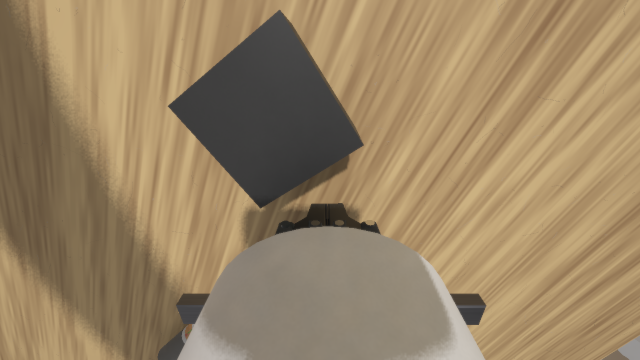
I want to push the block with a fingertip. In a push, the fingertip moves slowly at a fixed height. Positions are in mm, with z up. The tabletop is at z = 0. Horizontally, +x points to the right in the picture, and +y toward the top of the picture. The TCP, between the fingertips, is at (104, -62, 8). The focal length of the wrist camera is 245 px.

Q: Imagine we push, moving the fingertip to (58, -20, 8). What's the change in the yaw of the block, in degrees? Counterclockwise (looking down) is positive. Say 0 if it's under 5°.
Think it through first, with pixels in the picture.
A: The push goes from (327, 217) to (241, 150).
In the picture, it goes mostly left.
The center of mass is at (275, 117). Projected to the push's height, it's at (279, 114).
The push's line passes below the center of mass.
Pushing left, below the center of mass, turns it clockwise.
Answer: -38

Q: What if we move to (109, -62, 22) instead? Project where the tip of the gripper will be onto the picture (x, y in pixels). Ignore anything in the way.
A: (337, 231)

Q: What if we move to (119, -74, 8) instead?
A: (350, 233)

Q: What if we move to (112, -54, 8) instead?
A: (340, 205)
